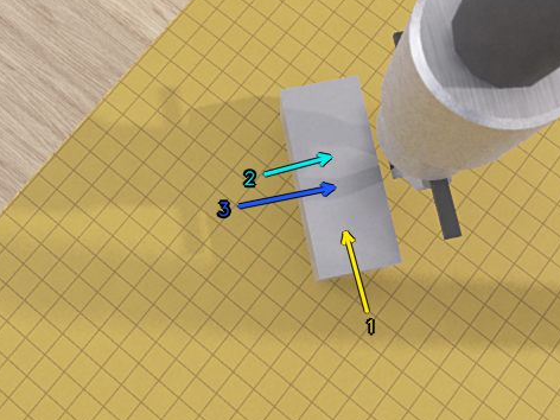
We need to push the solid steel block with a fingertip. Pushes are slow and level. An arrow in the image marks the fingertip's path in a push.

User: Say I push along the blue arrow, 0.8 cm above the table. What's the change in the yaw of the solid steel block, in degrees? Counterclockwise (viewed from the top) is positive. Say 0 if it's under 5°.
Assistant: 0
